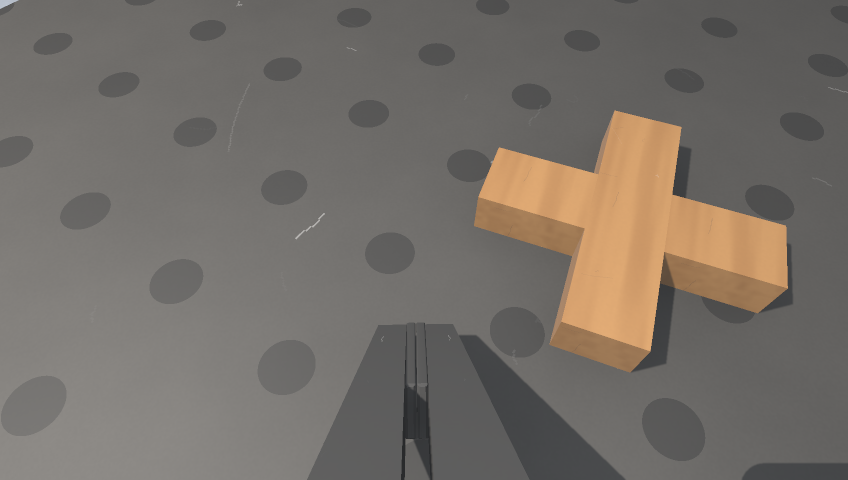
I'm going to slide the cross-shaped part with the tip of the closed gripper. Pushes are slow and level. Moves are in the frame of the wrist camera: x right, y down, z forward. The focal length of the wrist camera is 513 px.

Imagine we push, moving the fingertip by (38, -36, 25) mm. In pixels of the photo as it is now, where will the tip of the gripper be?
(544, 205)

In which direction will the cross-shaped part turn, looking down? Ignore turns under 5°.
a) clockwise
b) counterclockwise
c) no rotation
a
